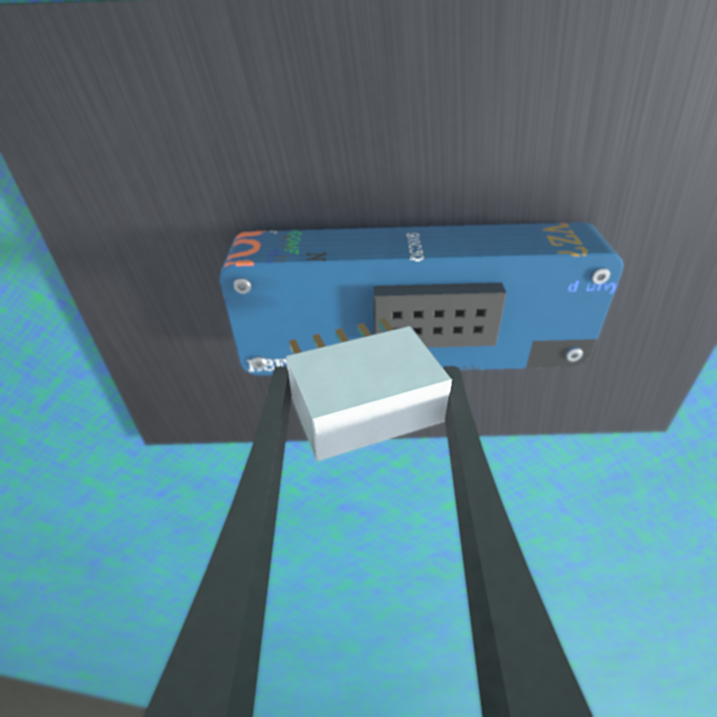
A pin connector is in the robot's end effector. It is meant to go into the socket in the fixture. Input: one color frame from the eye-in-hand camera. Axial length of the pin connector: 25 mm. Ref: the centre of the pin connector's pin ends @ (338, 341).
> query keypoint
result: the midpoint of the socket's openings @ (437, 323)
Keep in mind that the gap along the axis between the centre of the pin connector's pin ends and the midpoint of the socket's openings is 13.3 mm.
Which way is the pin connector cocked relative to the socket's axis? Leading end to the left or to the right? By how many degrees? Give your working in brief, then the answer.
Leading end at (338, 341)
20 mm back along its center line: (373, 402)
If it were straight, that would be at (335, 407)
The difference has a component of 37.4 px to the right
At about 5.29 px/mm, that's 37.4 / 5.29 = 7.1 mm
Its rear end leans asin(7.1 / 20) = 21° that way, so its leading end points to the left
=> left, 21 degrees

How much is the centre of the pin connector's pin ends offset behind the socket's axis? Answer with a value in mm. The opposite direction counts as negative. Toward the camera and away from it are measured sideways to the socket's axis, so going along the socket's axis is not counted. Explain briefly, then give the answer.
Leading end at (338, 341), socket at (437, 323)
Gap along the axis ≈ 13.3 mm
Pushed straight in, it lands at (340, 306)
Its miss has a component of 26.2 px toward the viewer
Scale that way ≈ 3.35 px/mm
Offset = 26.2 / 3.35 = 7.8 mm
=> -7.8

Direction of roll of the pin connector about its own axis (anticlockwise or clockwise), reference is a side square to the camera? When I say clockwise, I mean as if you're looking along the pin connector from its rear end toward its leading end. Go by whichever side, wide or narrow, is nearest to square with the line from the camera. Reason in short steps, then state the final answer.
Across its leading end, its midline runs from (290, 352) to (384, 329)
Square to the camera, that would run from (295, 365) to (382, 316)
So it's rolled about 21° clockwise
=> clockwise

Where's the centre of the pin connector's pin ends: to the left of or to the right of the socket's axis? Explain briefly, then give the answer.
Leading end at (338, 341), socket at (437, 323)
Gap along the axis ≈ 13.3 mm
Pushed straight in, it lands at (340, 306)
Its miss has a component of 95.8 px to the left
Scale that way ≈ 4.12 px/mm
Offset = 95.8 / 4.12 = 23.3 mm
=> left

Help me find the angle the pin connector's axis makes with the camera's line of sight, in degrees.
42 degrees

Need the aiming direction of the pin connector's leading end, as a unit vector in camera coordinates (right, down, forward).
[-0.37, -0.60, 0.71]
